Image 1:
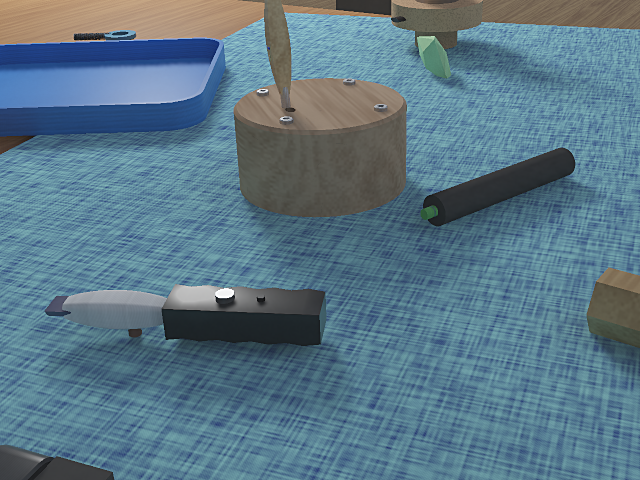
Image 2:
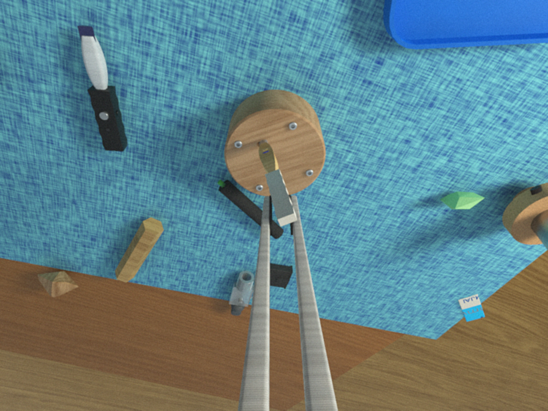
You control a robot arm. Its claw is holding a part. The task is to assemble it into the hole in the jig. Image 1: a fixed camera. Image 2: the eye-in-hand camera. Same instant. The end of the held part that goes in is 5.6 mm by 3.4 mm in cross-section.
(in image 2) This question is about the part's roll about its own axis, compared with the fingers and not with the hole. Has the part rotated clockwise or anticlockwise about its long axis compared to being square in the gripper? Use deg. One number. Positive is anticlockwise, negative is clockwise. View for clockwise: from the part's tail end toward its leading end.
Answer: 17.5
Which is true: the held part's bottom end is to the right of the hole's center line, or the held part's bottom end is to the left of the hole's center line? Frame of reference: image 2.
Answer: right
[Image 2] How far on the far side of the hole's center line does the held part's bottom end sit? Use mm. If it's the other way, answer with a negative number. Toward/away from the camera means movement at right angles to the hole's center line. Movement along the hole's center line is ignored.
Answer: -1.7
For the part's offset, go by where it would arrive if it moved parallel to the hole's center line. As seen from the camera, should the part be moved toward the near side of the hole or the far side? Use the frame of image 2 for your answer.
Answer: far
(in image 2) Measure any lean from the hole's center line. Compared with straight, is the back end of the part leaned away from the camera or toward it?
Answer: Toward the camera
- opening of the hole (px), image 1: (290, 109)
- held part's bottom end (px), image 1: (286, 107)
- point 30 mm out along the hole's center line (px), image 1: (286, 31)
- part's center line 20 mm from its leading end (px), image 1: (279, 54)
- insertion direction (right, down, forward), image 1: [0.04, 0.89, 0.45]
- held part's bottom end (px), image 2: (263, 142)
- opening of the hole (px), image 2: (261, 143)
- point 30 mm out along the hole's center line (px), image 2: (259, 169)
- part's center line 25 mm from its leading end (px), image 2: (268, 159)
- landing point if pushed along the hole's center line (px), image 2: (263, 141)
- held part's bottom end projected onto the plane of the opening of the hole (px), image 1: (286, 108)
